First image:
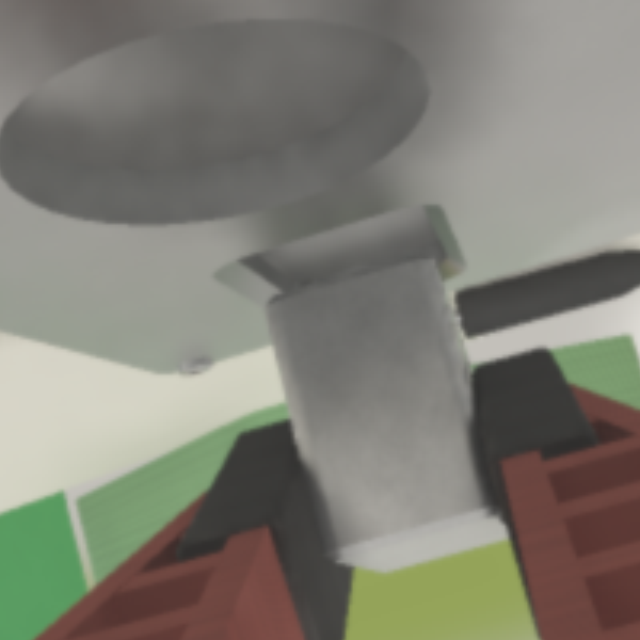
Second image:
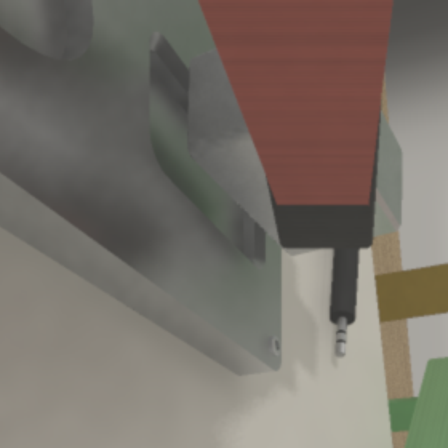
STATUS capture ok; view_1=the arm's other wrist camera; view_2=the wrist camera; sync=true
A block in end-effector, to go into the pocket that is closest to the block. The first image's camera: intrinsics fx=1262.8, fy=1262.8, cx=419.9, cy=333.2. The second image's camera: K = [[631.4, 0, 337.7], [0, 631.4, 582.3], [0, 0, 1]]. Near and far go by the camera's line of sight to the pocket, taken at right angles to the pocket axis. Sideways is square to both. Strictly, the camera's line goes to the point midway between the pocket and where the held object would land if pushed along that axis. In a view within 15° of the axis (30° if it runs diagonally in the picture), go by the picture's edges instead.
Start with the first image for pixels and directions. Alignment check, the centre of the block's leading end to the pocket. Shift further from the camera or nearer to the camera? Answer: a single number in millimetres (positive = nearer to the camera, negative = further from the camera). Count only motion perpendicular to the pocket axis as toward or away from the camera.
2.9
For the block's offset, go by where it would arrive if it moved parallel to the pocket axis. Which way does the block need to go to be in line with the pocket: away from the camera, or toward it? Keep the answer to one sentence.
It needs to go toward the camera.
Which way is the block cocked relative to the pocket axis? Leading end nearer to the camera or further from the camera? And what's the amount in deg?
Further, 5 degrees
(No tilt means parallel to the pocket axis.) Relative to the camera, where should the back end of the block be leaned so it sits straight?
Away from the camera
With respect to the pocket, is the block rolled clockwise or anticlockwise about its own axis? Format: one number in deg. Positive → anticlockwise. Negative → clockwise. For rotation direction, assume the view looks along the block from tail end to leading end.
-1
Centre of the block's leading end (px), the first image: (371, 316)
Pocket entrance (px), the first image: (355, 272)
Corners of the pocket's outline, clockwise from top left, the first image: (224, 268), (420, 207), (454, 275), (306, 320)
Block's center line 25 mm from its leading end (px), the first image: (427, 527)
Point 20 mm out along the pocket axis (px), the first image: (403, 442)
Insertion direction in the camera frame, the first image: [-0.28, -0.95, 0.14]
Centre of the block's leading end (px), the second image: (245, 170)
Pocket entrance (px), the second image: (217, 168)
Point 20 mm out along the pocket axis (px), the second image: (308, 145)
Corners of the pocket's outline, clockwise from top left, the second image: (156, 37), (261, 178), (261, 264), (156, 154)
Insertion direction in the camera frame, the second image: [-0.94, 0.00, 0.33]
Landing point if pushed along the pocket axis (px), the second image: (224, 176)
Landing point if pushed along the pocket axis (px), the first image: (360, 276)
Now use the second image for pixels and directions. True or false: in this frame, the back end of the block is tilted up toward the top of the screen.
True
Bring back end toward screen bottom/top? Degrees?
Toward screen bottom, 3°
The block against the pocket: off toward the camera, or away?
away
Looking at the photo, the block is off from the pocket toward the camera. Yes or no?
No
